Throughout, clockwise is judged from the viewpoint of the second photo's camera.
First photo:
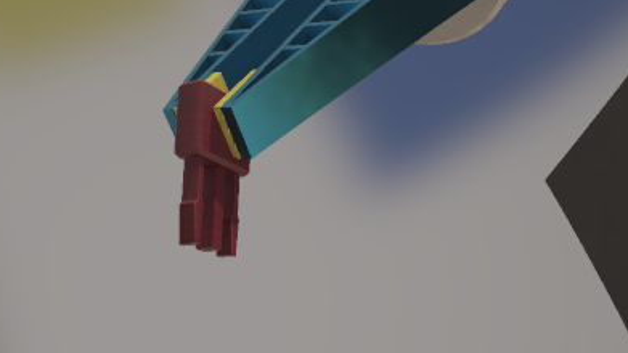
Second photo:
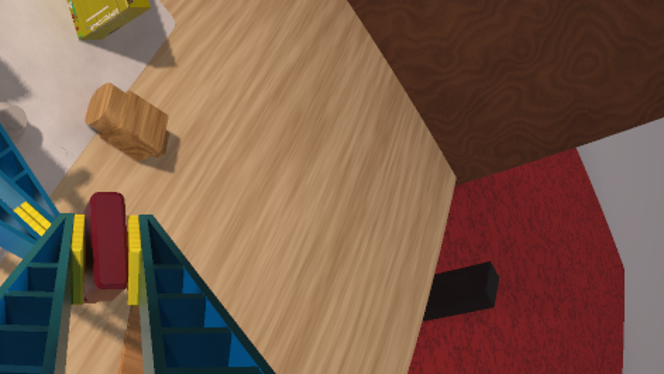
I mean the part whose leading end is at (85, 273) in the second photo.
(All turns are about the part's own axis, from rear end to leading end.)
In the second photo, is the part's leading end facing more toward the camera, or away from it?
away
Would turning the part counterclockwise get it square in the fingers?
no
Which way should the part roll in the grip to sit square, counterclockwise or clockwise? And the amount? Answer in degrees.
clockwise, 4 degrees
